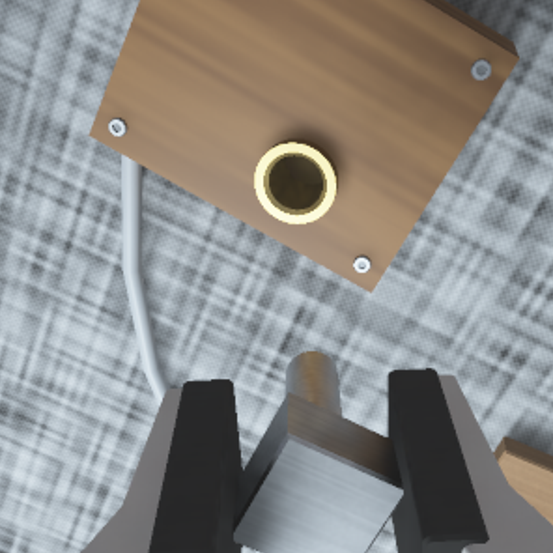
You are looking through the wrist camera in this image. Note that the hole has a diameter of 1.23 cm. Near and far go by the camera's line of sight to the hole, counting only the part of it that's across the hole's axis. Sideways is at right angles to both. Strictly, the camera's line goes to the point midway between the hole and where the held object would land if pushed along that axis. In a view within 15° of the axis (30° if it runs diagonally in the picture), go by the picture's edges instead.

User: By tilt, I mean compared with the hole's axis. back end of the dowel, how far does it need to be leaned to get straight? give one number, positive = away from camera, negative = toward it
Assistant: +8.8°

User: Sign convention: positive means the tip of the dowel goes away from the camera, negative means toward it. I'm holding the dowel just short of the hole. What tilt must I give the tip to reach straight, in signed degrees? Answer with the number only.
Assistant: -8.8

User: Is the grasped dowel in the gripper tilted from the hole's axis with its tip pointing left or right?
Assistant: Left

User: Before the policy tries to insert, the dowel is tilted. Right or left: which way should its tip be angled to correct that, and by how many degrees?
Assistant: Right, 7.6 degrees

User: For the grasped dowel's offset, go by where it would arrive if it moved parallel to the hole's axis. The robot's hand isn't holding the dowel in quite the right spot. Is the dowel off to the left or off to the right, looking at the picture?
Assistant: It's off to the right.

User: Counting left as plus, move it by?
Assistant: 18.5 mm

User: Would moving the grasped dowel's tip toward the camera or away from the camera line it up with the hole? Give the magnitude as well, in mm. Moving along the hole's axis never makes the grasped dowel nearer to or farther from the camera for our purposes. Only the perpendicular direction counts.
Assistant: Toward, 15.0 mm

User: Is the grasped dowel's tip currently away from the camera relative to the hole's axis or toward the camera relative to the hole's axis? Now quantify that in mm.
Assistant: Away, 15.0 mm
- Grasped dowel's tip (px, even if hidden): (311, 372)
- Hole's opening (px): (295, 184)
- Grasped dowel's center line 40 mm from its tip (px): (316, 498)
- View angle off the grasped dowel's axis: 25.1 degrees
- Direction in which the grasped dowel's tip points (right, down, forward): [-0.04, -0.38, 0.92]
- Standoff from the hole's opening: 44.4 mm
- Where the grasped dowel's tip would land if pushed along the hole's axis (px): (344, 276)
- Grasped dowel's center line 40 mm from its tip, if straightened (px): (263, 516)
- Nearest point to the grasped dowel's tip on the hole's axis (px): (246, 260)
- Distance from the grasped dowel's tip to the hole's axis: 23.8 mm
